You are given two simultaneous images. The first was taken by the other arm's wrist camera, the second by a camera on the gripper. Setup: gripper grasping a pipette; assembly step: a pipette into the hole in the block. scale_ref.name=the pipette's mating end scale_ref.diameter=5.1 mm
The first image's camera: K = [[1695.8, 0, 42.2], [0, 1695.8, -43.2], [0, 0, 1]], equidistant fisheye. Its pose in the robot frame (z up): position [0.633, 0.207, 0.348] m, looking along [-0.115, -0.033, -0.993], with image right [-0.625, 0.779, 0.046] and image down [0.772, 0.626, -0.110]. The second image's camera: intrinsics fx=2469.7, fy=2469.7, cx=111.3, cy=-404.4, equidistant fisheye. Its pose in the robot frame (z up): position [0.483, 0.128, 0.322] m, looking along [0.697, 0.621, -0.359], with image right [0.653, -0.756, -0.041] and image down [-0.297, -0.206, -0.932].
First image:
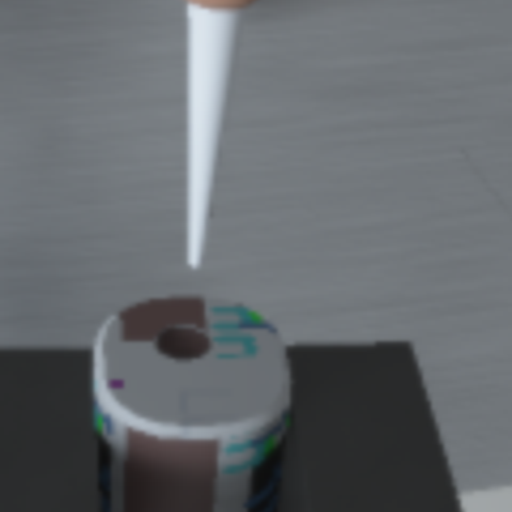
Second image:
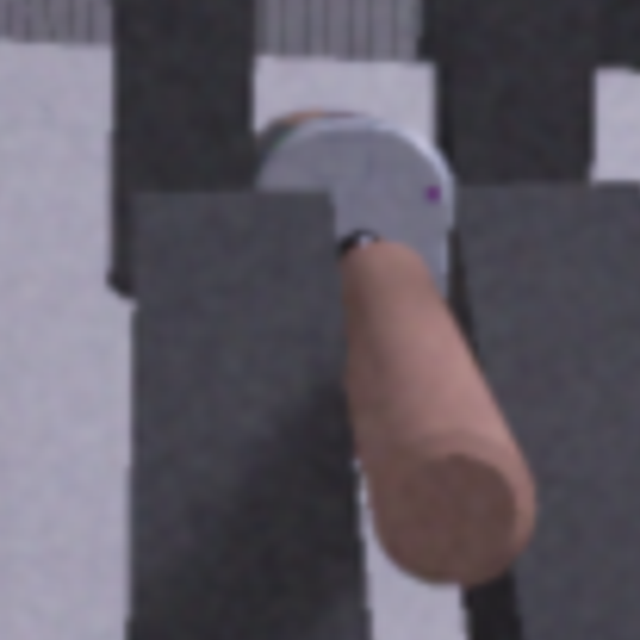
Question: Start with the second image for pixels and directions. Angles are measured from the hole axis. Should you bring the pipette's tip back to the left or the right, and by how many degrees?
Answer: The left, 1.8°

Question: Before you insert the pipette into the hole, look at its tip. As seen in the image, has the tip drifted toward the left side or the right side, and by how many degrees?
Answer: The right side, 1.8 degrees

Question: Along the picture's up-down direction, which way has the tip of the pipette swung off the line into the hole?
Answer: Upward

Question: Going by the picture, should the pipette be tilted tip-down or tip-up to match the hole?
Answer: tip-down

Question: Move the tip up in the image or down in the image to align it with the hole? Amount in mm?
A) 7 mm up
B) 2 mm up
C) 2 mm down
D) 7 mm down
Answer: C

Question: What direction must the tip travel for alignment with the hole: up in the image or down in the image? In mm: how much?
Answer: Down, 2 mm
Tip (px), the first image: [196, 263]
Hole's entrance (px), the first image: [182, 342]
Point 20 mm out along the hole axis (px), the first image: [192, 170]
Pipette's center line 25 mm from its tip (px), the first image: [216, 18]
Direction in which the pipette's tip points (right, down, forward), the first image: [-0.03, 0.92, 0.38]
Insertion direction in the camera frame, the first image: [0.00, 0.90, 0.43]
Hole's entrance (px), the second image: [361, 260]
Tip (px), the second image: [365, 245]
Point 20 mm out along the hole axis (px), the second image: [378, 278]
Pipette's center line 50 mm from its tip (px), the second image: [396, 338]
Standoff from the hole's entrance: 11 mm
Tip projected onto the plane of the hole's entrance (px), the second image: [356, 236]
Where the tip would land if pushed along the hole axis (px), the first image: [190, 356]

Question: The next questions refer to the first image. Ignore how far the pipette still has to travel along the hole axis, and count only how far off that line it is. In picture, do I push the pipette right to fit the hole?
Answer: No

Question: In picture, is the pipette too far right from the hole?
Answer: Yes
